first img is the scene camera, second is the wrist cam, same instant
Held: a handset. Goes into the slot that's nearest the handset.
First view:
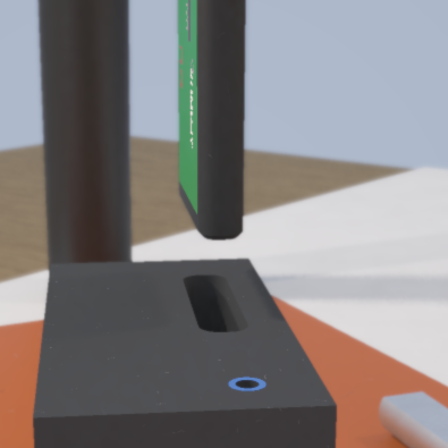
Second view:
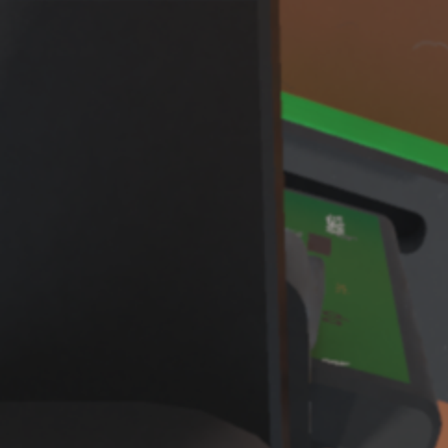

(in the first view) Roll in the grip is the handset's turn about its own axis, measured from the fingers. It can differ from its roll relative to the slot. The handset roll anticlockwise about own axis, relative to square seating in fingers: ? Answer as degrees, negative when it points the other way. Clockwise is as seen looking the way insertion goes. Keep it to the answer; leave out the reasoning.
-16
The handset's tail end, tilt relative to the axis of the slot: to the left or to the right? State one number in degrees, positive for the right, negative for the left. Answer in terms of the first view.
0
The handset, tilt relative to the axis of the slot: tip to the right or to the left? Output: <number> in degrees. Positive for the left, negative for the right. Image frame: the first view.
0
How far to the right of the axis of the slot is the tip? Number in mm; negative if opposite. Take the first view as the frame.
-1
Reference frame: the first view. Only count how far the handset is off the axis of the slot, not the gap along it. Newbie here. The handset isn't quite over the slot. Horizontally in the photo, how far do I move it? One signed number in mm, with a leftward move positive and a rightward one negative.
-1 mm
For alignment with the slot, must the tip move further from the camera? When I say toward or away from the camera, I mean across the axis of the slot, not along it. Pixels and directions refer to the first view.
no
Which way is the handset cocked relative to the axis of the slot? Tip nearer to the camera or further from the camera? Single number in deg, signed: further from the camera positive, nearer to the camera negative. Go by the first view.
2
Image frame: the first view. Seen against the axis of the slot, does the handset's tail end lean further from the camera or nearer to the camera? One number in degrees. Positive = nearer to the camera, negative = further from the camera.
2
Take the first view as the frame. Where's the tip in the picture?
(208, 216)
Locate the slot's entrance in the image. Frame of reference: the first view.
(213, 301)
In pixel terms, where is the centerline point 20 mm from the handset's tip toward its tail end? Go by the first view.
(209, 132)
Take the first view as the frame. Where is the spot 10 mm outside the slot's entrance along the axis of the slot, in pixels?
(213, 259)
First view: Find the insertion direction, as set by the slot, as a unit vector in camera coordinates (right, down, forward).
[0.01, 0.96, 0.27]
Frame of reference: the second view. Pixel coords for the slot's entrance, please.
(335, 209)
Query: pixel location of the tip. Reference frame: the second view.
(295, 212)
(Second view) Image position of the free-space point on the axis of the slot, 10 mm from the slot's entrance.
(333, 217)
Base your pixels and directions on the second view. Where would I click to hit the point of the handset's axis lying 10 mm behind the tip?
(294, 221)
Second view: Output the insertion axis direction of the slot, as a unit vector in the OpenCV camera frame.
[0.00, -0.30, 0.95]
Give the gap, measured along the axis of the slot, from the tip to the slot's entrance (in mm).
18
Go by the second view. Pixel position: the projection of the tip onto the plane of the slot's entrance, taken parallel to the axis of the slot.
(300, 198)
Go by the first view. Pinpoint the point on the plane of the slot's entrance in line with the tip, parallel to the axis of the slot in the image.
(209, 290)
